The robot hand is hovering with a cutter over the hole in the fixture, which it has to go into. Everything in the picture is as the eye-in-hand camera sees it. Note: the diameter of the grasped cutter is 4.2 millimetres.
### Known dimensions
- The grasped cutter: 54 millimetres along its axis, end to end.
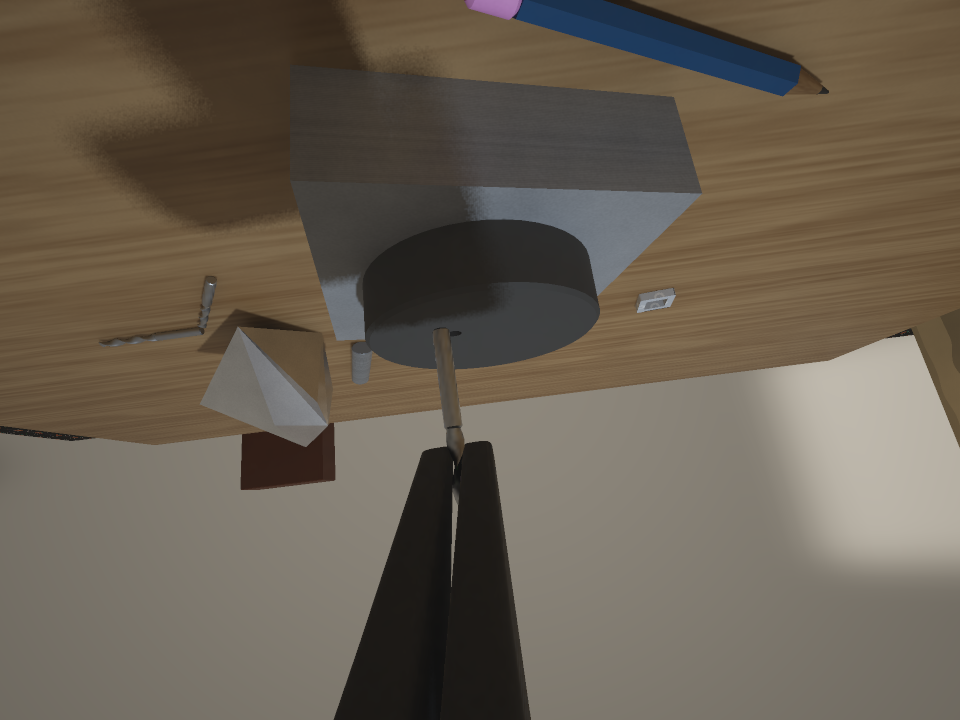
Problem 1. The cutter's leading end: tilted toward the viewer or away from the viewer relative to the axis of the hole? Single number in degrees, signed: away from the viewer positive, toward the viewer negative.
-2

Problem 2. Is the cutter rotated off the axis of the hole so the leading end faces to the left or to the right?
left

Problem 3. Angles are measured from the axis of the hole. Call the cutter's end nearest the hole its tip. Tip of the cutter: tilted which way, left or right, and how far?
2° to the left

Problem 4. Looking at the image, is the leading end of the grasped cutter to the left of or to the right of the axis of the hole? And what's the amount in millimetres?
left, 4 mm

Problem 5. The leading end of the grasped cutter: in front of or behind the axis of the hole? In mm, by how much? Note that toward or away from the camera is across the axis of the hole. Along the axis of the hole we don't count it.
in front, 29 mm

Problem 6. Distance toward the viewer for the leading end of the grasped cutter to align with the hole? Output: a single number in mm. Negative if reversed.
-29
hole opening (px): (454, 333)
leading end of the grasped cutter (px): (440, 329)
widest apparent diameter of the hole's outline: 15 px
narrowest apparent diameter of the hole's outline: 5 px
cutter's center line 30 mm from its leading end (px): (457, 454)
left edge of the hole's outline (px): (446, 334)
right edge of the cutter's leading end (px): (447, 328)
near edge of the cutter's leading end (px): (440, 327)
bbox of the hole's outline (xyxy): [446, 330, 461, 336]
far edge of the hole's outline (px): (454, 336)
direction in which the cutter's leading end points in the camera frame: [-0.15, -0.96, 0.24]
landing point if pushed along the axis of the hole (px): (437, 296)
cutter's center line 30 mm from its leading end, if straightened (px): (452, 454)
